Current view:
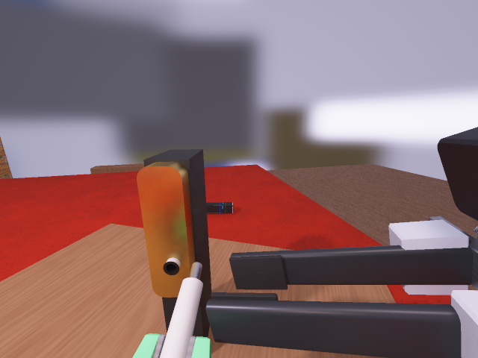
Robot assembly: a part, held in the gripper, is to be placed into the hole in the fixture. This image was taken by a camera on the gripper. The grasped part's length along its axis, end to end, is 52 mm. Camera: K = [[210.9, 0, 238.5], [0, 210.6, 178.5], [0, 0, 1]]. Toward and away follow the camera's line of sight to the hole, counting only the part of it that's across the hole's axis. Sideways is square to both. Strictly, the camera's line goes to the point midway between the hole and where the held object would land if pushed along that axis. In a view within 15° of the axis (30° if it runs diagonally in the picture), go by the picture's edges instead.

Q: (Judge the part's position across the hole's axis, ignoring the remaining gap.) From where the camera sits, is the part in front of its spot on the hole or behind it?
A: in front
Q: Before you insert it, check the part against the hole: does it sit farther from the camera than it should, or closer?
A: Closer
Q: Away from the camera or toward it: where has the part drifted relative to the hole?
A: Toward it
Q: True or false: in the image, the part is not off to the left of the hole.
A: True
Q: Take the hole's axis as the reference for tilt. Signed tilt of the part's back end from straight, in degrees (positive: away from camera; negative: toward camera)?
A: +18°
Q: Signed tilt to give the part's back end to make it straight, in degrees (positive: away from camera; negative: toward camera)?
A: -18°
